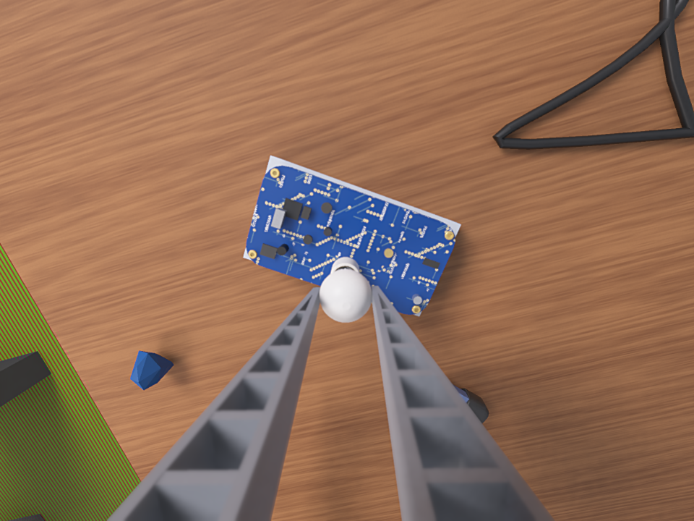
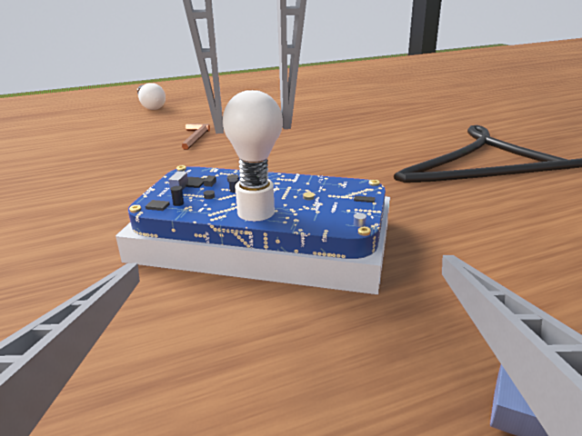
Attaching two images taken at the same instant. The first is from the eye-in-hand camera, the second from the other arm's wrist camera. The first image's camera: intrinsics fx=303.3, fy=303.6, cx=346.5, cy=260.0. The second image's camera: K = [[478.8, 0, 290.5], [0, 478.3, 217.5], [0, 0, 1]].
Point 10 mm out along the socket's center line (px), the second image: [253, 161]
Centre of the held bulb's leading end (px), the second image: [254, 183]
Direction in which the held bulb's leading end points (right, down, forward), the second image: [-0.02, 0.88, 0.47]
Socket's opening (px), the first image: [345, 277]
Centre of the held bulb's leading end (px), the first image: [344, 277]
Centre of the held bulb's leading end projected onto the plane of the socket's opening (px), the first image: [344, 276]
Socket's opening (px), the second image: [254, 184]
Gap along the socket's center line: 0.4 mm
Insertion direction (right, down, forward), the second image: [0.02, 0.88, 0.48]
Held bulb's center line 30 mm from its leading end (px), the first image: [345, 298]
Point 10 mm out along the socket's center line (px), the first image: [344, 284]
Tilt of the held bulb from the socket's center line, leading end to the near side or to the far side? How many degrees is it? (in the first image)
0°
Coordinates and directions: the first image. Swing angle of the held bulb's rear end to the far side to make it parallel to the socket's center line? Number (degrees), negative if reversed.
0
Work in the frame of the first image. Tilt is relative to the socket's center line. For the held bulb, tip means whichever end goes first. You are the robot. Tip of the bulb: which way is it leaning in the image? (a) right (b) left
b
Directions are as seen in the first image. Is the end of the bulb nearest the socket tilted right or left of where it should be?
left
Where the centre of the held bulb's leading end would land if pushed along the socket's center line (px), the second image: [254, 183]
